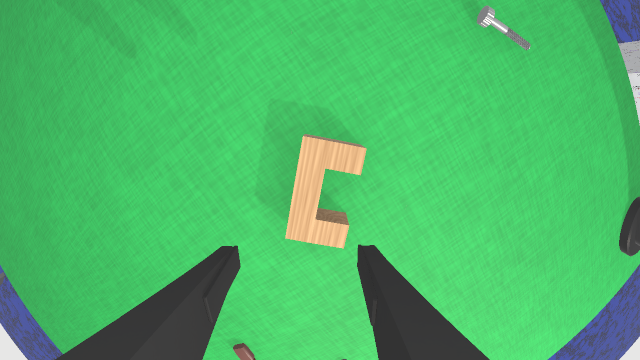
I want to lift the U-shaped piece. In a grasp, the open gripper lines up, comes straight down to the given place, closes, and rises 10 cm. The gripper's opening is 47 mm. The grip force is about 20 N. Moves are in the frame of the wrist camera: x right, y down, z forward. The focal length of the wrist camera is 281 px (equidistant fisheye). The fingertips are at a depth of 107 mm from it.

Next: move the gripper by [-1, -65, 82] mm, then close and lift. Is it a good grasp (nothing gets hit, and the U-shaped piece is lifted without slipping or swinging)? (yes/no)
no

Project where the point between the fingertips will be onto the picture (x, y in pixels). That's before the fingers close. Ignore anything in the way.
[305, 128]
